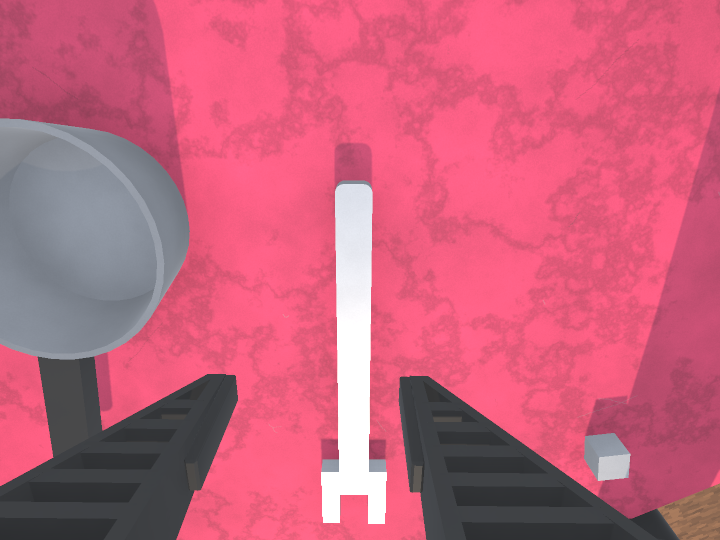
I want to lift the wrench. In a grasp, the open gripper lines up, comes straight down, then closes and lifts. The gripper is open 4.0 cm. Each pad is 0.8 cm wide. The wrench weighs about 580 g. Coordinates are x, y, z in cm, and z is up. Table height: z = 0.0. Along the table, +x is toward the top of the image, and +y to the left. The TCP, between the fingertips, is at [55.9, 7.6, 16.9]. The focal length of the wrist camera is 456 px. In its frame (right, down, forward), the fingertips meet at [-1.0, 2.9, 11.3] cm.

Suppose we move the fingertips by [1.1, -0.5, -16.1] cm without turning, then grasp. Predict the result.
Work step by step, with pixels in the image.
Open fingertips: [315, 204] and [386, 204]
Their height above the table: 0.8 cm
Way in: clear.
The fingers overlap it by 0.4 cm from their tips.
Width at the pads: 2.0 cm
Once gripped, the pads press on it head-on.
Weight: about 580 g
Center of mass: [353, 388], 12.5 cm horizontally from the middle of where it's gripped
That's more twist than the pads can resist.
Answer: It swings in the fingers, since they grip too far from its center of mass.

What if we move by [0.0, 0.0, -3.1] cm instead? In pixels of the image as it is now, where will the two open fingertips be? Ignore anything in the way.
[263, 328] and [391, 329]

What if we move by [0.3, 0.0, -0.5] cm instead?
[241, 365] and [397, 366]

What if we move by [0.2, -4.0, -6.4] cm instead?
[385, 283] and [491, 284]

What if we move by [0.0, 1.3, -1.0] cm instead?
[200, 364] and [348, 365]

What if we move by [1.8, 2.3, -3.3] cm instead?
[183, 273] and [315, 274]

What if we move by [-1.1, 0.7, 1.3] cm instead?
[198, 462] and [372, 463]

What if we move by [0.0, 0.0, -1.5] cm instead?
[252, 355] and [395, 356]

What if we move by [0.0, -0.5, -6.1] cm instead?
[293, 291] and [401, 292]
